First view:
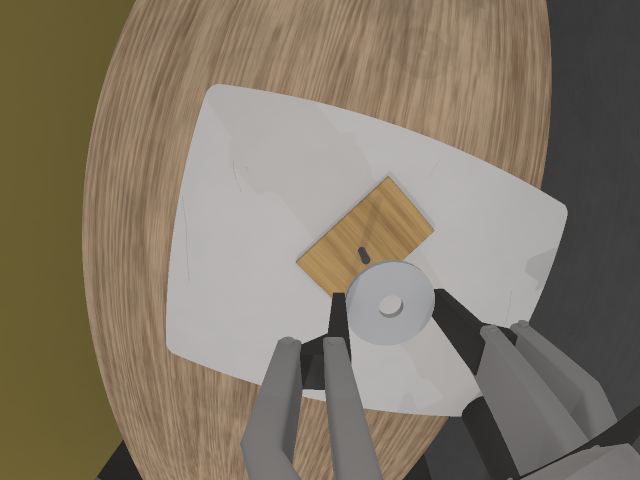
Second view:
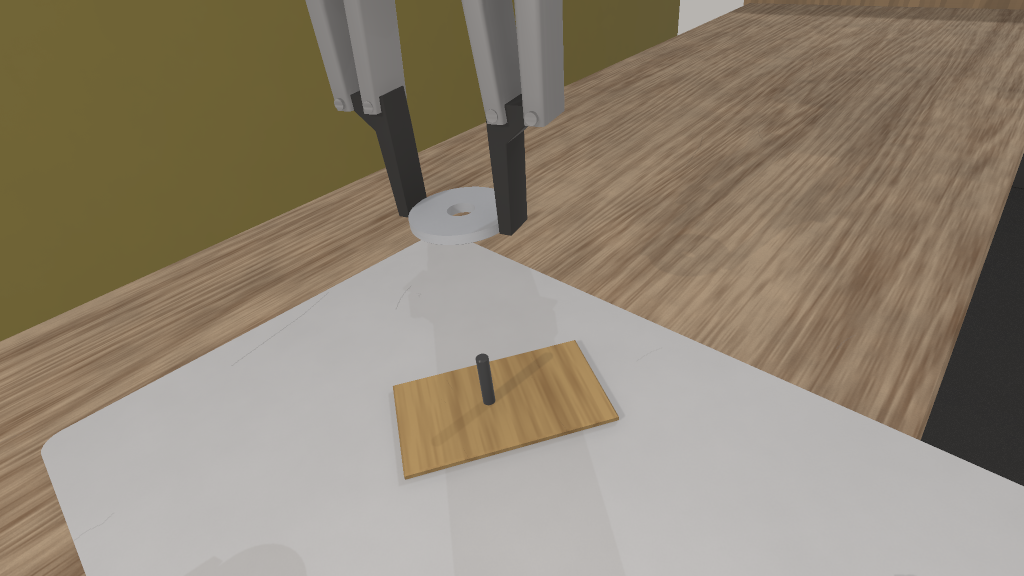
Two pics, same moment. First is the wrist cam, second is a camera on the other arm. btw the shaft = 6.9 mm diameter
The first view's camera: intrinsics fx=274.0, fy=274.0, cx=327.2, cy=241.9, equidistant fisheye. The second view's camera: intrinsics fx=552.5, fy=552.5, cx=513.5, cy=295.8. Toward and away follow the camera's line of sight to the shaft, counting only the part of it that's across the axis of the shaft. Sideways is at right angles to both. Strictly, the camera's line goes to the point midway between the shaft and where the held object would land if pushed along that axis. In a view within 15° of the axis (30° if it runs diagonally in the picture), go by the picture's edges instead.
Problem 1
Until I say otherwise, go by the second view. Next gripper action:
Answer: It's lined up and straight, so slide it straight on.

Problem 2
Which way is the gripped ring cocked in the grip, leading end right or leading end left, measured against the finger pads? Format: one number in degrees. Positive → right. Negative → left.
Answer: 0
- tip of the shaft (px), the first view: (366, 260)
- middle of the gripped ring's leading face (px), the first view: (389, 303)
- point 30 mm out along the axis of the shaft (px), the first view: (371, 272)
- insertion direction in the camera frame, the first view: [0.02, -0.20, 0.98]
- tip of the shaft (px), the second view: (481, 357)
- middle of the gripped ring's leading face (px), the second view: (462, 218)
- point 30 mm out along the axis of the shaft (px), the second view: (474, 311)
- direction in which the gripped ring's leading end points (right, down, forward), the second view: [0.10, 0.81, 0.58]
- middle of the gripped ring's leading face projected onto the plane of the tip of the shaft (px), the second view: (485, 358)
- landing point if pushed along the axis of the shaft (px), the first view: (368, 260)

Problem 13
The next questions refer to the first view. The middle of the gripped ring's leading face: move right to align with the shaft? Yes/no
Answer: no

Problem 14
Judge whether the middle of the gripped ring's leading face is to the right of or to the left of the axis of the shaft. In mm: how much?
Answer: right, 2 mm
